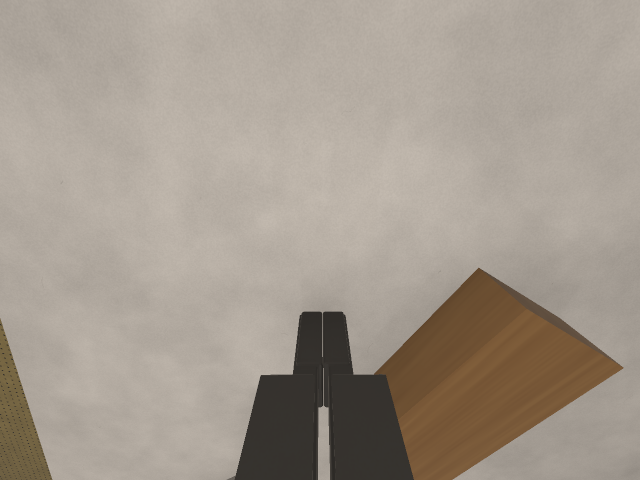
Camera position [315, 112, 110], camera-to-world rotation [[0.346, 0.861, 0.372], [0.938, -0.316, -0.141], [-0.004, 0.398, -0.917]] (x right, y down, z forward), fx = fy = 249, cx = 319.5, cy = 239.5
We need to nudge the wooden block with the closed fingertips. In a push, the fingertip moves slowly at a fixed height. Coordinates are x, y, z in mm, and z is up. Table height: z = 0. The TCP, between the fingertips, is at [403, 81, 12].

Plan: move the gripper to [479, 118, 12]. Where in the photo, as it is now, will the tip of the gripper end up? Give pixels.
[422, 406]

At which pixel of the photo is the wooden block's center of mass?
[455, 388]

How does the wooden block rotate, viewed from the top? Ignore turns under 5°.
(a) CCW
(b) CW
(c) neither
a

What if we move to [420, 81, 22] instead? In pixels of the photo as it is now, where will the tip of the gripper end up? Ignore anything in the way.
[334, 369]
